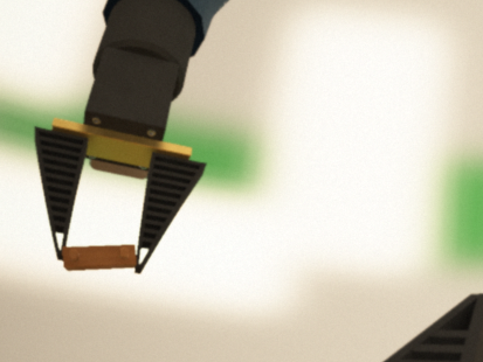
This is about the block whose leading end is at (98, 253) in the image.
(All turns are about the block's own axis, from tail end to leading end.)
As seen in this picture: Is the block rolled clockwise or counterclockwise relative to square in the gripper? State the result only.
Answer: counterclockwise
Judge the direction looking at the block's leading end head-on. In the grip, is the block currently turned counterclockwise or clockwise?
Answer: counterclockwise
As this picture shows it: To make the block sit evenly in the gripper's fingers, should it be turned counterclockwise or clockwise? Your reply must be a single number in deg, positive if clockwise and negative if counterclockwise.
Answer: 11
